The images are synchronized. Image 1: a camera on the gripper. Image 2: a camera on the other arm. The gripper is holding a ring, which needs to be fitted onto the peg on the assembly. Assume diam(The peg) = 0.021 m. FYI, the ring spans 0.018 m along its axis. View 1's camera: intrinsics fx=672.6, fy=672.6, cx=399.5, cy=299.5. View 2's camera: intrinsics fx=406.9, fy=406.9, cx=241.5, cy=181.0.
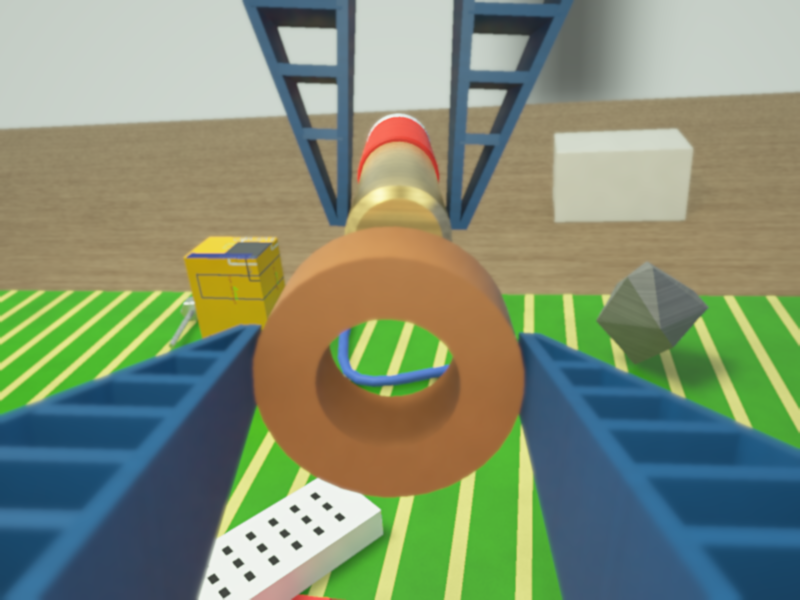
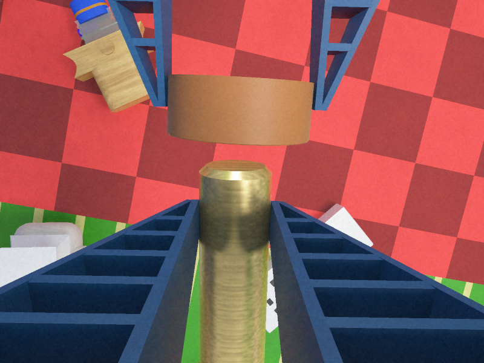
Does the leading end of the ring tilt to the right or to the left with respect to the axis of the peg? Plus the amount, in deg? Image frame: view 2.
1.9° left
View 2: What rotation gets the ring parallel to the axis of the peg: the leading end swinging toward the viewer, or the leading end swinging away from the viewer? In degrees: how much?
1.1° away
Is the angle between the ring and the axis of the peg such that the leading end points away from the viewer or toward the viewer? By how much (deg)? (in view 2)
1.1° toward
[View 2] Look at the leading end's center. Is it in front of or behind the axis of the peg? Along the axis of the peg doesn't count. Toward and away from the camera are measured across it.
Behind
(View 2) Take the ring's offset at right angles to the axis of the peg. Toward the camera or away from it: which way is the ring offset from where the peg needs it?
Away
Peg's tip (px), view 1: [398, 242]
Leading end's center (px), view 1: [392, 340]
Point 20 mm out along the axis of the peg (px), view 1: [398, 275]
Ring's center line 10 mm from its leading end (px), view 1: [389, 364]
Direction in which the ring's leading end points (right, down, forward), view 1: [0.03, -0.37, 0.93]
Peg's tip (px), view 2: [235, 165]
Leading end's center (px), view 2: [238, 136]
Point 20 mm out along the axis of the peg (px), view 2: [237, 93]
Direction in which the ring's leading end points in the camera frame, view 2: [-0.06, 0.98, 0.21]
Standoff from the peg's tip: 6.1 mm
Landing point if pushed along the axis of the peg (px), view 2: [237, 154]
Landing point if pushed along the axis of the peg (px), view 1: [392, 328]
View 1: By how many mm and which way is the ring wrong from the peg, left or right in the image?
0.9 mm left
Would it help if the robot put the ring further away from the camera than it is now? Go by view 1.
No
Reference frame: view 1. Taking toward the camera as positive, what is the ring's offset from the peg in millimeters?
-18.0 mm
